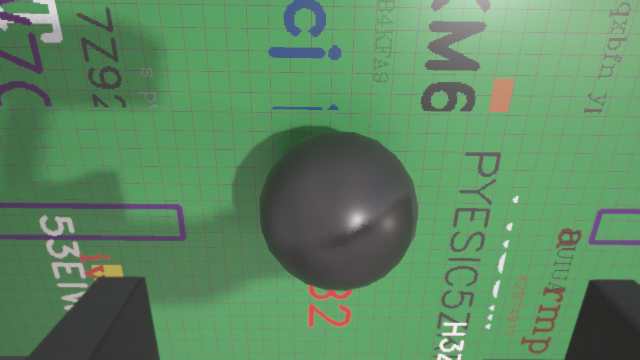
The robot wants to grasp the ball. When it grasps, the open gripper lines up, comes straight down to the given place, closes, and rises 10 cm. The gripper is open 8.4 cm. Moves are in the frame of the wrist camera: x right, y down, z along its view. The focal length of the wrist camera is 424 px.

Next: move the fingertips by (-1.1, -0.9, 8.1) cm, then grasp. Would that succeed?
Yes

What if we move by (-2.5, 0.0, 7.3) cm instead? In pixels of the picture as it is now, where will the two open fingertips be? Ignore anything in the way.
(162, 256) and (388, 258)

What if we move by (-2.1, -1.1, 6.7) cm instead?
(167, 229) and (402, 231)

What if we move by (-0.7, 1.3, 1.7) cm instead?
(151, 356) and (502, 357)
